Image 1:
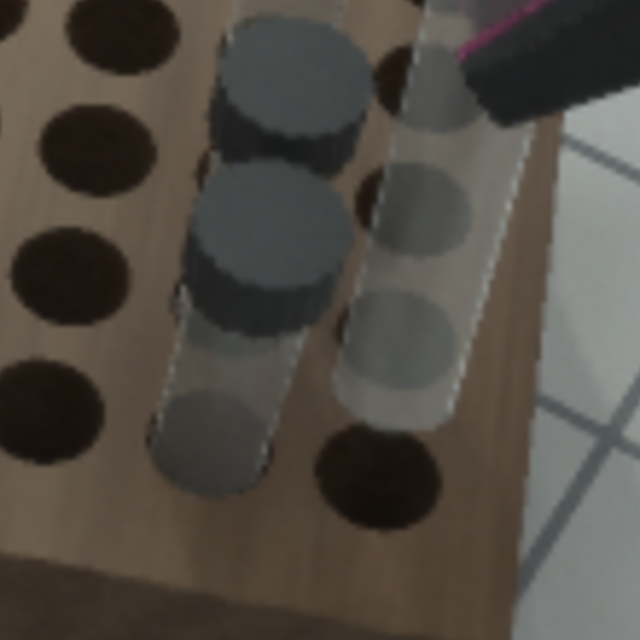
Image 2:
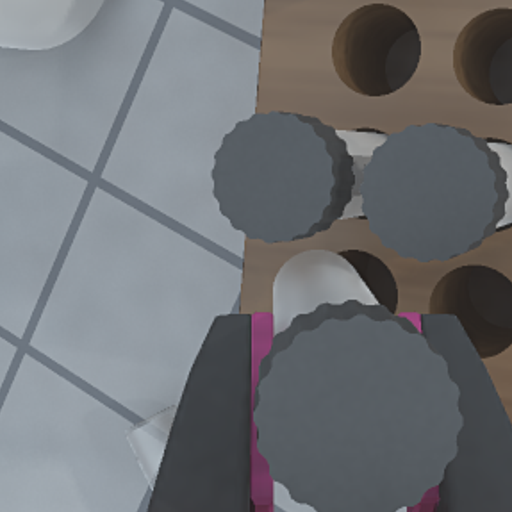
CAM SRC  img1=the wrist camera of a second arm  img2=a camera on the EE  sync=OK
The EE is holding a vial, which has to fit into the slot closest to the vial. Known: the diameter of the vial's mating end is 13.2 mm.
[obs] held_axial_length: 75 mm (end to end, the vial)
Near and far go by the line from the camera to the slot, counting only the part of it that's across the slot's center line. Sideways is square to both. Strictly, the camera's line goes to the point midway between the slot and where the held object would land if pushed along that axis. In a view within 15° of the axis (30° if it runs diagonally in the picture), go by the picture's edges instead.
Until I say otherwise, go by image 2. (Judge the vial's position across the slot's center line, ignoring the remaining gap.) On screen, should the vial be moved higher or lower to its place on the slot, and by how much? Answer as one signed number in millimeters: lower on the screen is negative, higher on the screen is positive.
-2.3 mm
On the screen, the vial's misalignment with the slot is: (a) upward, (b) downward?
(a) upward
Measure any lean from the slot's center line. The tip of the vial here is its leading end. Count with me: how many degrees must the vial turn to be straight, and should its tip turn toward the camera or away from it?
19.5 degrees, toward the camera.
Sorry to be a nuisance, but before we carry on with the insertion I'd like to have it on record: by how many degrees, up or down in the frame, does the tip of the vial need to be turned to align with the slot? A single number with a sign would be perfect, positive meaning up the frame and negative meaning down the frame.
-8.4°
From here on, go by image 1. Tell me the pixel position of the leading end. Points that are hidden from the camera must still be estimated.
(390, 402)
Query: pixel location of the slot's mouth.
(378, 476)
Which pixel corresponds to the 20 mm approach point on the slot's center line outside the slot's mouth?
(417, 379)
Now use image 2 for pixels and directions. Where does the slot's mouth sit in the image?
(353, 294)
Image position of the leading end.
(316, 293)
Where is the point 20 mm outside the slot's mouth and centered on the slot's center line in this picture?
(314, 311)
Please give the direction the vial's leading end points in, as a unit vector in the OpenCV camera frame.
[0.00, -0.06, 1.00]
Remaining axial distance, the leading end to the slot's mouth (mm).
16.3 mm
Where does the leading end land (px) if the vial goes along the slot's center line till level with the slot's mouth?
(349, 281)
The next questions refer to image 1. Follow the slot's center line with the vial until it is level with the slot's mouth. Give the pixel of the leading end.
(359, 480)
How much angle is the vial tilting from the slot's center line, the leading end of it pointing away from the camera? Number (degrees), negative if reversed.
-20.5
